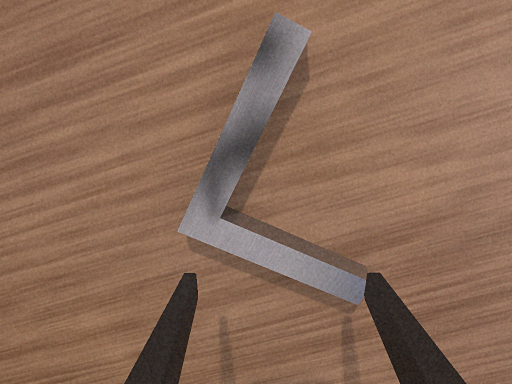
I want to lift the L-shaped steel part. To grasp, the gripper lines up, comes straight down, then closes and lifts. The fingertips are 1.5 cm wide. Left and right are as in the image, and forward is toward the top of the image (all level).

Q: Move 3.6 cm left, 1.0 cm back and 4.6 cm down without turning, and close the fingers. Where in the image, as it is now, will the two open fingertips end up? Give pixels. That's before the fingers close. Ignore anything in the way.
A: [148, 246] and [275, 246]

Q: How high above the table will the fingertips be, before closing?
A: 0.7 cm

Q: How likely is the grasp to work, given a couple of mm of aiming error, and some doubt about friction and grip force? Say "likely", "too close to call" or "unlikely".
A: unlikely

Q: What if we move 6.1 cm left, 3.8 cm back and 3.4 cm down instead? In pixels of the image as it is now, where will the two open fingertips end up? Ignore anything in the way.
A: [102, 301] and [230, 301]

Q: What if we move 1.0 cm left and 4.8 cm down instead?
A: [193, 229] and [322, 229]

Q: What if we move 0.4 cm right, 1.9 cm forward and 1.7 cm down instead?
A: [210, 226] and [368, 225]
